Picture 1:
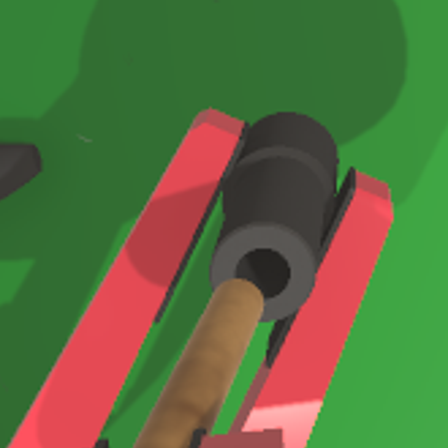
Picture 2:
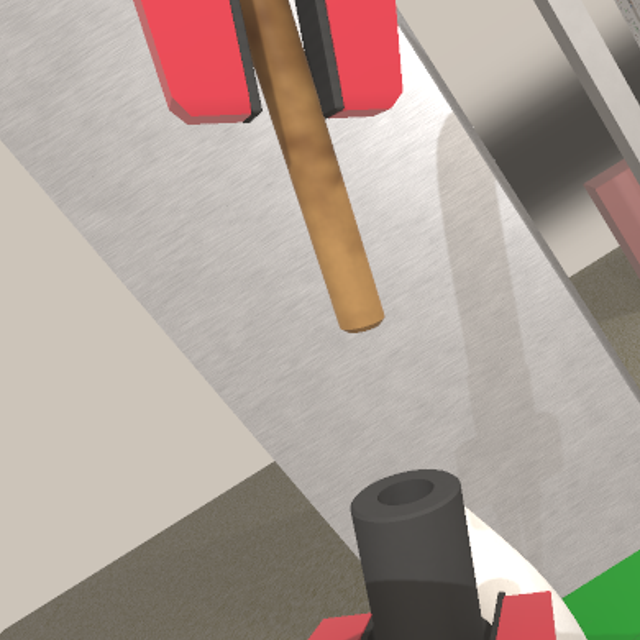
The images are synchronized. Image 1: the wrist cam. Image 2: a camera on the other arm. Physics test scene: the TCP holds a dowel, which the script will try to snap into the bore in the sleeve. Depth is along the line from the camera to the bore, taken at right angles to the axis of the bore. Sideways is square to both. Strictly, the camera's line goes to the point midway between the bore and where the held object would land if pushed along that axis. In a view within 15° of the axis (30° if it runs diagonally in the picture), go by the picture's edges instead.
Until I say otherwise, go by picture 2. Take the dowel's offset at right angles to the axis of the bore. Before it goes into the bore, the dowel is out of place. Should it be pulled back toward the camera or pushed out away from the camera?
Pulled back
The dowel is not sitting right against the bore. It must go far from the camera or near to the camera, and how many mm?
Near to the camera, by 6.9 mm.
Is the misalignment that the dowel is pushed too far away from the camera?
Yes
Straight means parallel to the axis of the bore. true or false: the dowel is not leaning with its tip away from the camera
false
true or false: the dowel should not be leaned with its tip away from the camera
true
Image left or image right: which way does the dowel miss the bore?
Image left
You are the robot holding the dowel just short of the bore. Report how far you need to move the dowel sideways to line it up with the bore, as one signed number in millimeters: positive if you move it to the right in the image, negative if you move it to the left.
+1.4 mm
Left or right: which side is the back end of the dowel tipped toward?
Left
